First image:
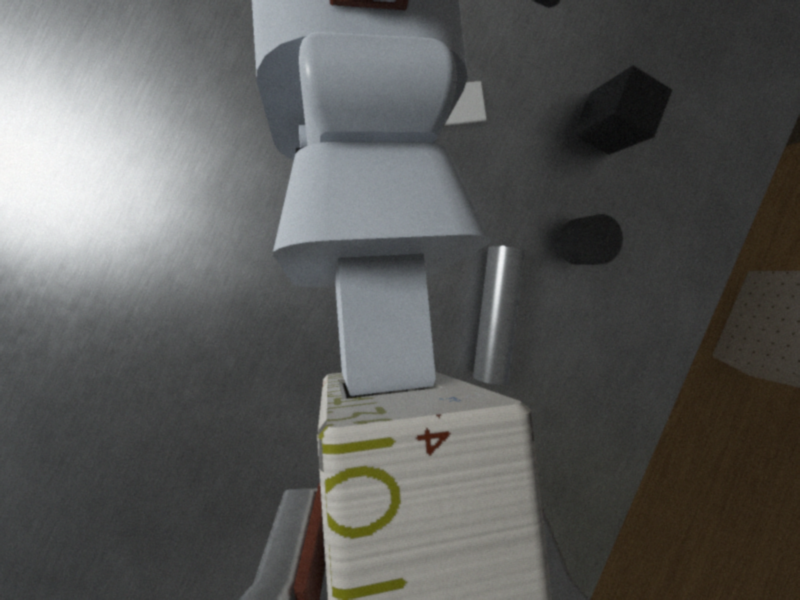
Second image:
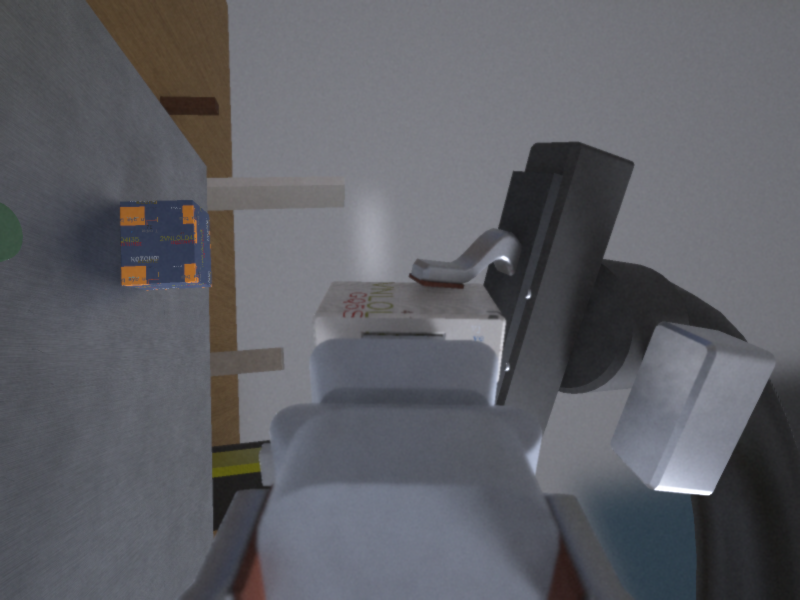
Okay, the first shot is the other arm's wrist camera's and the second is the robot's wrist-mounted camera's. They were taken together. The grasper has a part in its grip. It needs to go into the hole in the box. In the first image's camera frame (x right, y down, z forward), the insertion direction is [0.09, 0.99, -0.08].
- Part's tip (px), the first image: (382, 381)
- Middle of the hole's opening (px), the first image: (382, 382)
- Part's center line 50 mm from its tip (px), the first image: (363, 146)
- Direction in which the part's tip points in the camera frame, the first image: [0.09, 0.99, -0.08]
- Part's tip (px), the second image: (402, 354)
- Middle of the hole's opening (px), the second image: (402, 354)
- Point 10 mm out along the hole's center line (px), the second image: (403, 370)
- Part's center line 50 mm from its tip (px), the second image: (404, 465)
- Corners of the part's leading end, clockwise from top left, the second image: (365, 335), (440, 336), (438, 373), (366, 372)
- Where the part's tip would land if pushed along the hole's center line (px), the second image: (402, 354)
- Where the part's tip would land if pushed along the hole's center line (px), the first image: (382, 382)
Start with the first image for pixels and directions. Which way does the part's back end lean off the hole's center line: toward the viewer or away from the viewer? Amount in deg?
0 degrees
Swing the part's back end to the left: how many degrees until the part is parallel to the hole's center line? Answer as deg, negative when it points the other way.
0
